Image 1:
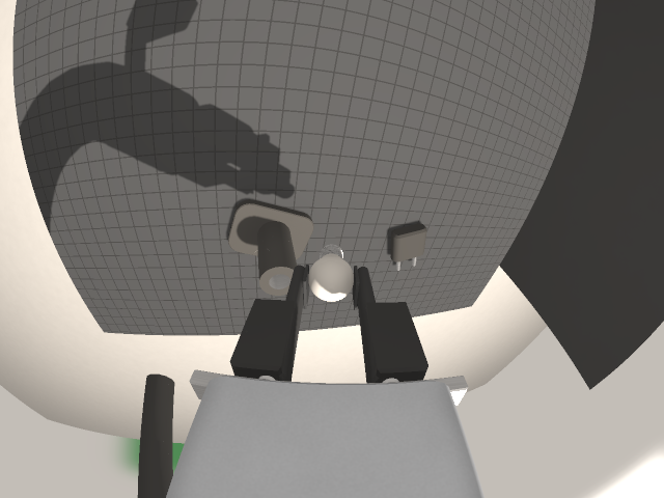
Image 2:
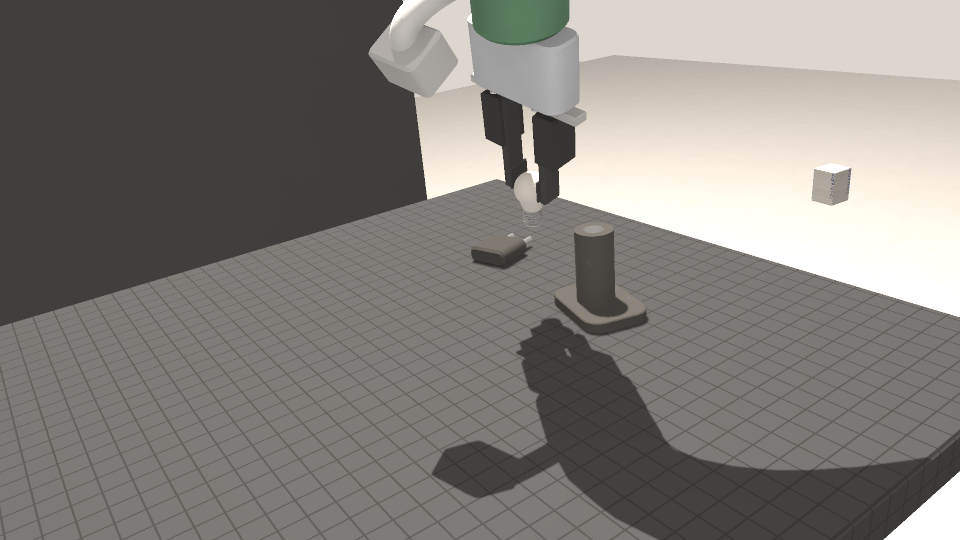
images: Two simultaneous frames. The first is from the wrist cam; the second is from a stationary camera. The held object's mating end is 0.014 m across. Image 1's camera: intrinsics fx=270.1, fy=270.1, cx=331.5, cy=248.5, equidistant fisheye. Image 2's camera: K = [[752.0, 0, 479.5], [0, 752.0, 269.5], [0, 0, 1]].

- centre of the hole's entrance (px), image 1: [279, 281]
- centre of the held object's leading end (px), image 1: [331, 254]
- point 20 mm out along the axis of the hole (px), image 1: [283, 304]
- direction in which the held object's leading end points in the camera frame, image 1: [0.01, -0.42, 0.91]
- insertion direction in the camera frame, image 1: [-0.23, -0.62, 0.75]
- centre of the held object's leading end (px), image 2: [533, 221]
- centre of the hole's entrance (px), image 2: [593, 229]
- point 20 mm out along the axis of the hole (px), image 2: [592, 201]
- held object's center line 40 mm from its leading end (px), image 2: [530, 175]
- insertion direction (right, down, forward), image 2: [0.09, 0.92, 0.39]
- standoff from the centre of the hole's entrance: 7.0 mm
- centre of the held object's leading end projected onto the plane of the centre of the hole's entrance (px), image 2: [533, 230]
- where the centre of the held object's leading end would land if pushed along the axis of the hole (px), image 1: [329, 246]

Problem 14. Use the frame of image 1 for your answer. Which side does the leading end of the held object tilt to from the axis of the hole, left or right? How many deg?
right, 12°

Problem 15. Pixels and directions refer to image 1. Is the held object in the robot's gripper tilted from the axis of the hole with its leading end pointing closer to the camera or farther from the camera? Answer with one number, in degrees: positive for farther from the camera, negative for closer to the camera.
+17

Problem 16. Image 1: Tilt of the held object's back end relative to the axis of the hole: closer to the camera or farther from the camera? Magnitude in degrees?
closer, 17°

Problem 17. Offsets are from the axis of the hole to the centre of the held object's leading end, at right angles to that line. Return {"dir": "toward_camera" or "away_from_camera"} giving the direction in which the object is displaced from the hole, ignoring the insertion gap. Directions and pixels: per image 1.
{"dir": "toward_camera"}

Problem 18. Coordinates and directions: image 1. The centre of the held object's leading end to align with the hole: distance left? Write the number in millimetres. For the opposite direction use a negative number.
+36.2

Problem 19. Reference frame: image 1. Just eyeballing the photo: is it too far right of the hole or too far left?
It's too far right.

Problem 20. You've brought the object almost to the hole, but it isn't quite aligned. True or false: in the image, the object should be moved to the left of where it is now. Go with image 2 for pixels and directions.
False

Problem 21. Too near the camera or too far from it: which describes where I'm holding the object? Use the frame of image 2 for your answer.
Too far from it.
